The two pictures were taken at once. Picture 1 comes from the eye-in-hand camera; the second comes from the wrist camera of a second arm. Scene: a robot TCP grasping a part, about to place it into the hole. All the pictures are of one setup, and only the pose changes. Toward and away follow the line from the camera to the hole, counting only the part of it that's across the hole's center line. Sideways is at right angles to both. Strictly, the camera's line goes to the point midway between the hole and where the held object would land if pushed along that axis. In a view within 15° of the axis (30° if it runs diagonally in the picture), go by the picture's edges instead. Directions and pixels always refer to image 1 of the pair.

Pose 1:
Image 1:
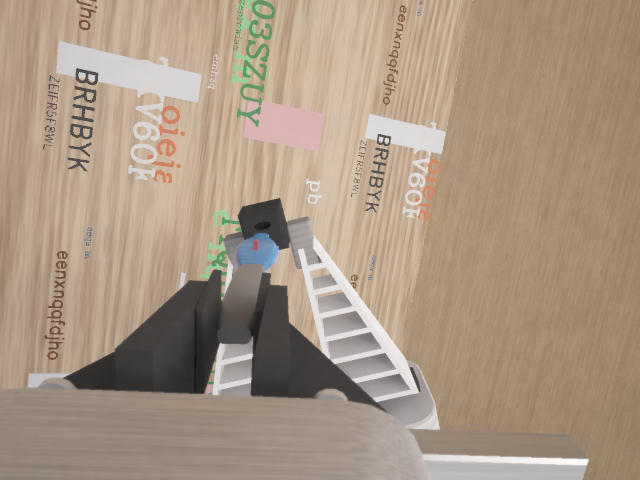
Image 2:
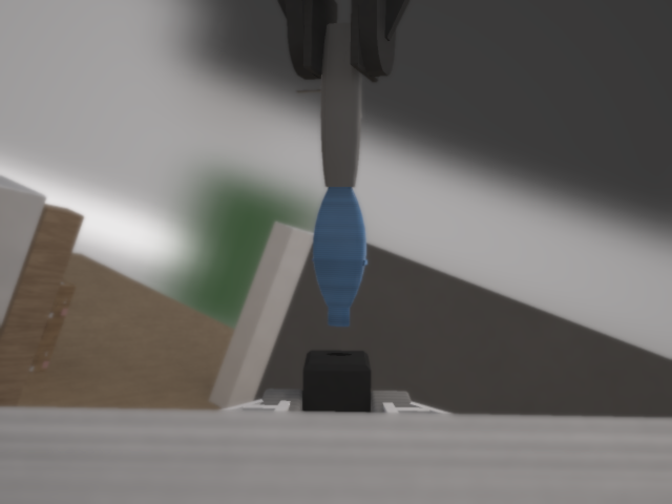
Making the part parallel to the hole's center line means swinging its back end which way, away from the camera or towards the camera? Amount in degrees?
0°

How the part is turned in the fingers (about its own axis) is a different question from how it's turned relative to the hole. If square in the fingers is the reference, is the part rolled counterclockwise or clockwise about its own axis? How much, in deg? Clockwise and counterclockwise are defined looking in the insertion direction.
3° counterclockwise

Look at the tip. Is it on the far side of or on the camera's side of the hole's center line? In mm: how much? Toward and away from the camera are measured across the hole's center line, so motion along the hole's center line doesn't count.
1.5 mm to the far side

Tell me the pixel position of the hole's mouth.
[262, 225]

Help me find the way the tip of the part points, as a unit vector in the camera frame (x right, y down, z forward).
[-0.04, -0.30, 0.95]

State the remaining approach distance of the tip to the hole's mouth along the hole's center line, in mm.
7.6 mm

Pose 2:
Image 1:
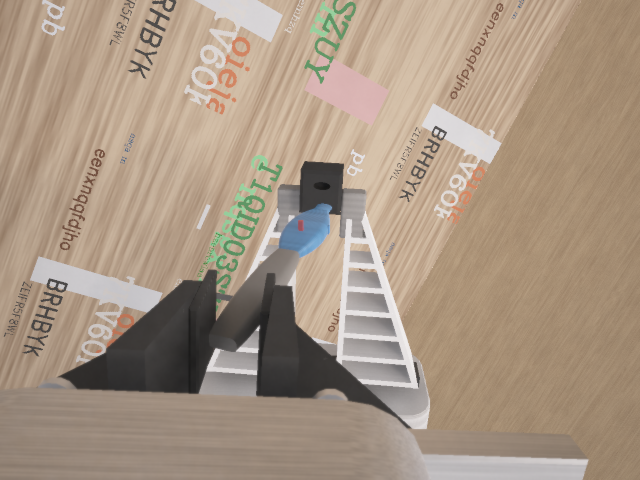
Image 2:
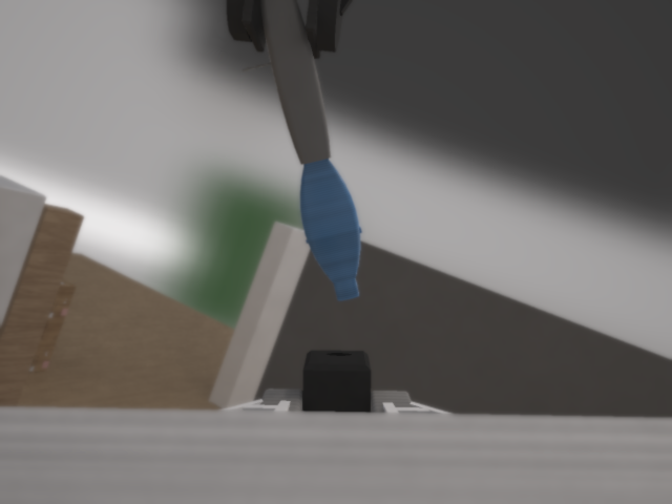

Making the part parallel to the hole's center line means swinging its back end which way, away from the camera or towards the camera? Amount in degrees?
11° towards

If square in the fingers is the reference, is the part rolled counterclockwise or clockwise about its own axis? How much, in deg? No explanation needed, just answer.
7° counterclockwise

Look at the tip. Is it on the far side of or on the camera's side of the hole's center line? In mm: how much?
2.9 mm to the far side

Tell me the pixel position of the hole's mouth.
[321, 186]

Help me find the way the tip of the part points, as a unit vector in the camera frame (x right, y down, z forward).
[0.31, -0.46, 0.83]

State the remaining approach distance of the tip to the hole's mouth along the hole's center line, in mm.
14.7 mm

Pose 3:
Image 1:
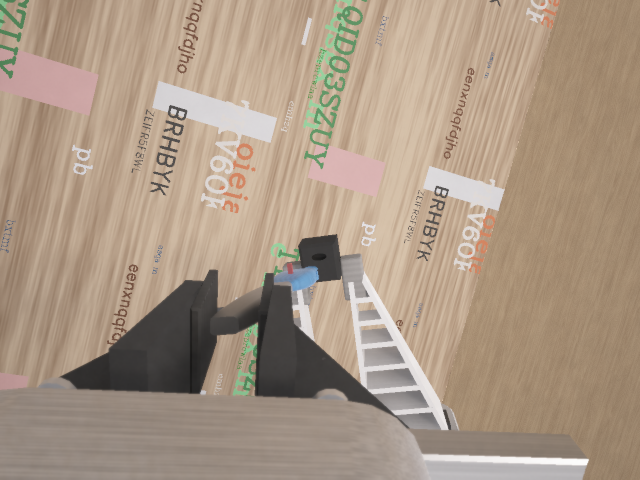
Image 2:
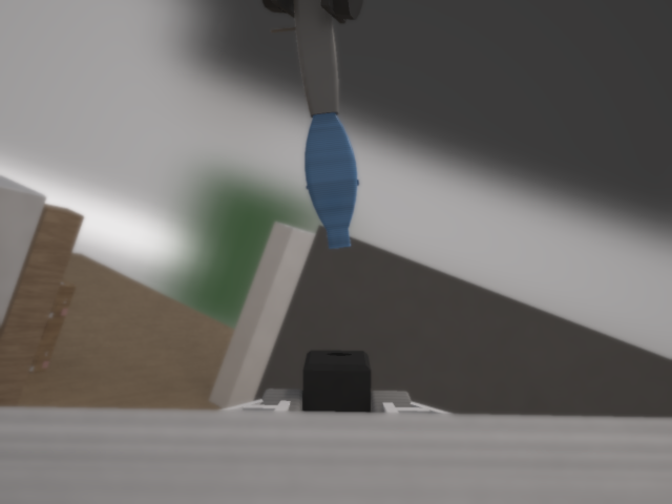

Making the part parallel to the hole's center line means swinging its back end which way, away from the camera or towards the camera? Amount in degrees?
3° away

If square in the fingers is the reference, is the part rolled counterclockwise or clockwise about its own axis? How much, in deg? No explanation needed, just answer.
12° counterclockwise

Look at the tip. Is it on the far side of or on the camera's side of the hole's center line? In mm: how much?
1.8 mm to the camera's side

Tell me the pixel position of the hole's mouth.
[319, 256]

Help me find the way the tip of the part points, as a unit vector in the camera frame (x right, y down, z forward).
[0.23, -0.10, 0.97]

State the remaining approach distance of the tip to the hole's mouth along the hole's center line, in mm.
26.6 mm
